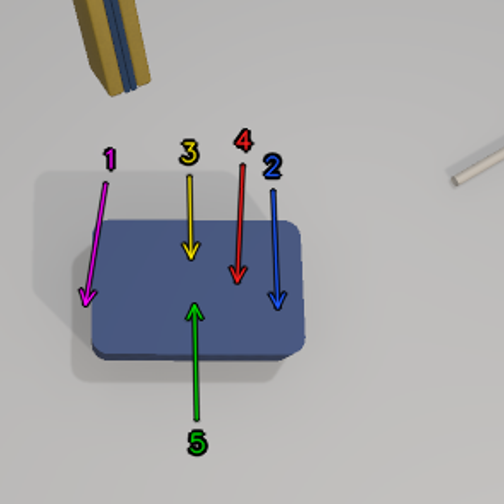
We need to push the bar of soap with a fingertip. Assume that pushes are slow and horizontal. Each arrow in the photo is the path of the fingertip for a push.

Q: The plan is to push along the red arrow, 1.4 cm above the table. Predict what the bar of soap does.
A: It slides, and turns clockwise by about 25° (seen from above).
